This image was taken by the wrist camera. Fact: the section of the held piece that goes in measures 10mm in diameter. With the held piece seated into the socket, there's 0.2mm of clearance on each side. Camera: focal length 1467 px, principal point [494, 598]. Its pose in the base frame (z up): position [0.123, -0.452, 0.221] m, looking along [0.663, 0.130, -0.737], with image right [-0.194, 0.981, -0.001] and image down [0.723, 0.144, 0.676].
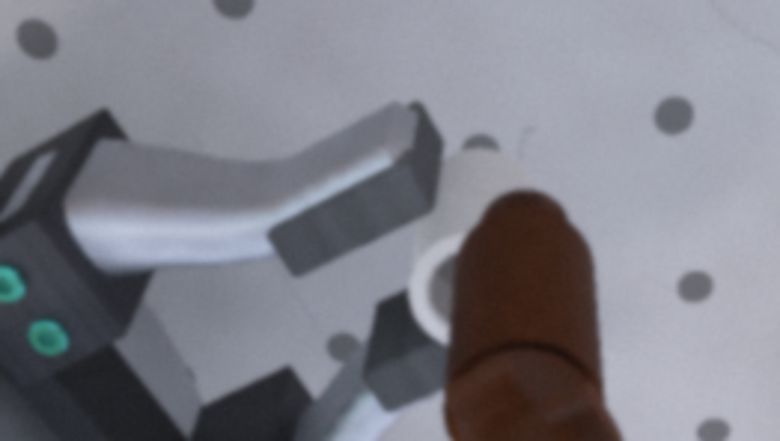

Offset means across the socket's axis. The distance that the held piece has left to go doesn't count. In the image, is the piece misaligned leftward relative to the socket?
No

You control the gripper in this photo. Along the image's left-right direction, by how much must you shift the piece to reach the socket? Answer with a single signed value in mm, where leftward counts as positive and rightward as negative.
+5.3 mm

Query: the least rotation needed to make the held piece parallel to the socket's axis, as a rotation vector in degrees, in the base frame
[0, 0, 0]

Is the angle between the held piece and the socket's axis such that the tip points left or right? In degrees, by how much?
0°

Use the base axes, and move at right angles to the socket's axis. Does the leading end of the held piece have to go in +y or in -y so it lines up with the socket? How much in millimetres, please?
-y, 3.4 mm

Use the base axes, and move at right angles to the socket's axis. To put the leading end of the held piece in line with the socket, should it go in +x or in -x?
+x

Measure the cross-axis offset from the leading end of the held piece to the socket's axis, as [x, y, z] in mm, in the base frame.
[12.2, -3.4, 0.5]

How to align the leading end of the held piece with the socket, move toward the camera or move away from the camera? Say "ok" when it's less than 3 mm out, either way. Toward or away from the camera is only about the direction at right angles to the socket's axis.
Away

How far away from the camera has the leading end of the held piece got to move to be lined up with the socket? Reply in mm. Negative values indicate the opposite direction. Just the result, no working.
11.5

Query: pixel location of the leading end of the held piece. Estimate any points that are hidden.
[524, 231]

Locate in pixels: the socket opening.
[474, 293]

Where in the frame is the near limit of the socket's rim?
[475, 251]

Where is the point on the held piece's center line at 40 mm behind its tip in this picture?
[524, 437]

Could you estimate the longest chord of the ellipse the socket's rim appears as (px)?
90 px

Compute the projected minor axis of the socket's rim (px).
81 px

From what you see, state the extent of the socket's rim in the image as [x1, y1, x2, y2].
[429, 252, 519, 333]

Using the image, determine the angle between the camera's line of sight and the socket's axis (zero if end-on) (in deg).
28°

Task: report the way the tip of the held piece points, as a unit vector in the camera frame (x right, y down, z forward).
[0.02, -0.63, 0.77]

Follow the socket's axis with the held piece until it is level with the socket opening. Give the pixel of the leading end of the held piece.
[524, 201]

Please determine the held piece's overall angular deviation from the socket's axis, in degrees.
0°

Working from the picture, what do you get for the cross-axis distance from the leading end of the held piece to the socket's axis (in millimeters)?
12.6 mm
